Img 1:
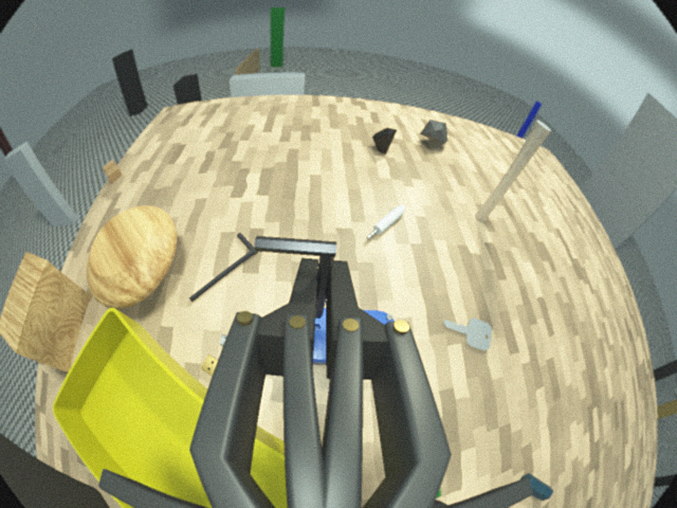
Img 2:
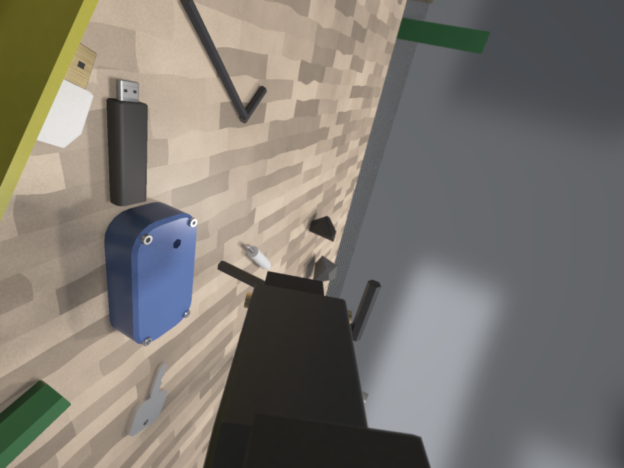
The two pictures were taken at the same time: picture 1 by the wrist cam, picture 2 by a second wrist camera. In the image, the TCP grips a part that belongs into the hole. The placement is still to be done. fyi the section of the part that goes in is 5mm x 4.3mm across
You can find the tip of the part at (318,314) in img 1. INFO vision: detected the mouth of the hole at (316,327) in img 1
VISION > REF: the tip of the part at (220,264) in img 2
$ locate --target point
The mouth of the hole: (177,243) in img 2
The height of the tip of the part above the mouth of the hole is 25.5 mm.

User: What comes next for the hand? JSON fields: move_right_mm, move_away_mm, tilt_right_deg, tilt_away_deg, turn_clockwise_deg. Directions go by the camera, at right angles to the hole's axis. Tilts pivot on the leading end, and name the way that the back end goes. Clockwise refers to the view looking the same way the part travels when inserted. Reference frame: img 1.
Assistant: {"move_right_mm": 0.1, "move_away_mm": 0.0, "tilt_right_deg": 0, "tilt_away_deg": 0, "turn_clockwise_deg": 0}
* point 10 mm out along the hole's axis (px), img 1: (317,322)
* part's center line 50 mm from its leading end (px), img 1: (324,271)
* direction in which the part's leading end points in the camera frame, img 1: [-0.12, 0.53, 0.84]
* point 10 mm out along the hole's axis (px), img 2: (193,251)
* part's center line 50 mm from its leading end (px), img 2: (320,314)
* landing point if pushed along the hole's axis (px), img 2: (177,243)
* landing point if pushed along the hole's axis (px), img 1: (316,327)
